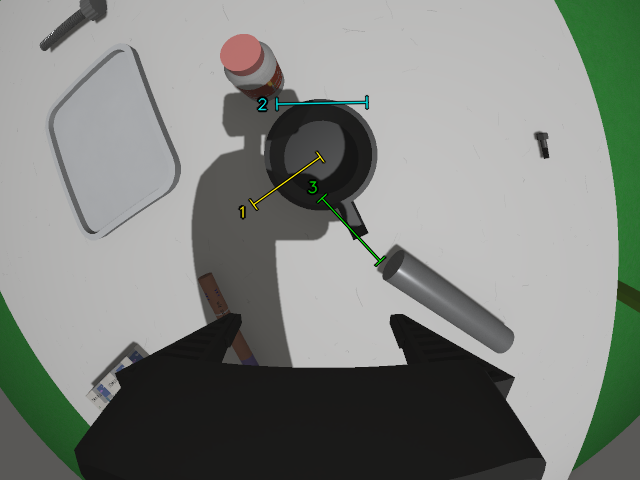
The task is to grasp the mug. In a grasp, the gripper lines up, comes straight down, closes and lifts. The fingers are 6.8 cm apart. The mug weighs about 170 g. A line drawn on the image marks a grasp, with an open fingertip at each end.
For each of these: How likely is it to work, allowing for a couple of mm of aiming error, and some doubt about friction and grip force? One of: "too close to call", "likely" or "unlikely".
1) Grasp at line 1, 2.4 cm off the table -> likely
